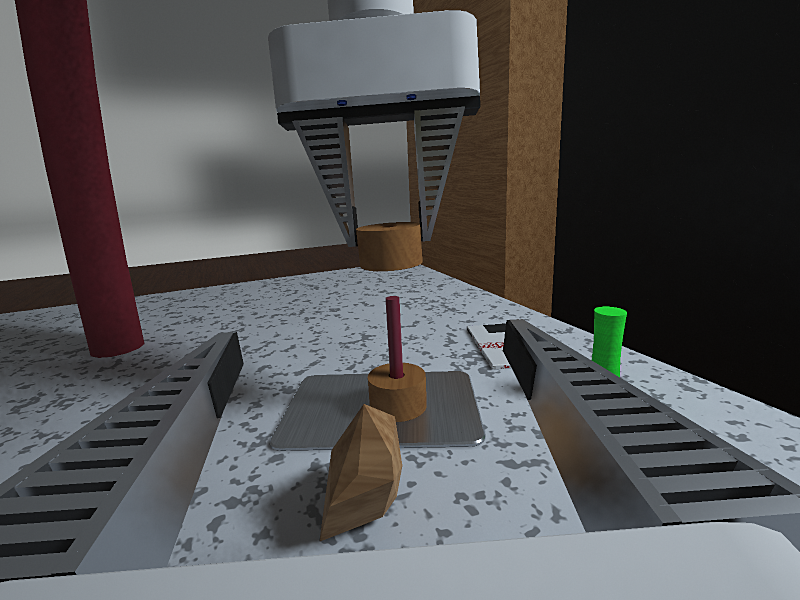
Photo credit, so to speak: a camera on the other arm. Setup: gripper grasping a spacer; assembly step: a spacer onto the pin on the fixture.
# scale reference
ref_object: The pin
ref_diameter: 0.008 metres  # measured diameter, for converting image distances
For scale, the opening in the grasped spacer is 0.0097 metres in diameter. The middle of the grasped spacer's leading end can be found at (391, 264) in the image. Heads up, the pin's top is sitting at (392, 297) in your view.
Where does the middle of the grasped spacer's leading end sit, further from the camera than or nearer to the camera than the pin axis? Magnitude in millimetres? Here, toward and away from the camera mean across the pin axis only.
further, 0.2 mm

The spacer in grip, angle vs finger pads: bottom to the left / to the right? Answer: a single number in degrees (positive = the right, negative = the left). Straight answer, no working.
0

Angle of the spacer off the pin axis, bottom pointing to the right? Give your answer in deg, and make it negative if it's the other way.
+2

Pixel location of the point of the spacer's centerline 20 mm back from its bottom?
(388, 227)

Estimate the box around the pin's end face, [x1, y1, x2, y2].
[385, 295, 399, 299]

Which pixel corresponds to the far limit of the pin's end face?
(392, 295)

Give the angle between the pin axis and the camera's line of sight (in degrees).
74 degrees

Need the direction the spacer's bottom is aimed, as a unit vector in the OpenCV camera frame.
[0.08, 0.96, 0.27]

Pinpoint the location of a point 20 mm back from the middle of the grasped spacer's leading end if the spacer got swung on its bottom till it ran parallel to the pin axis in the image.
(389, 227)

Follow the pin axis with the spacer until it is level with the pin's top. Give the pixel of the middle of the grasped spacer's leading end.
(393, 297)
